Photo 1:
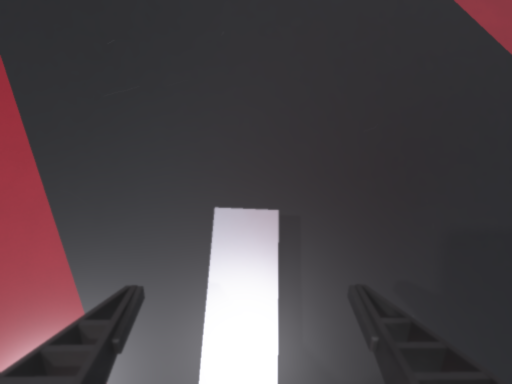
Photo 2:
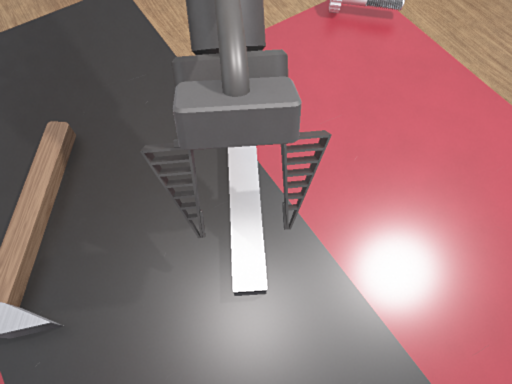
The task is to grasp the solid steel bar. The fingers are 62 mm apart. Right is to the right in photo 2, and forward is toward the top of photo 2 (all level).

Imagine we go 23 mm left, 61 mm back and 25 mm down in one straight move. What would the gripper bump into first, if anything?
Nothing
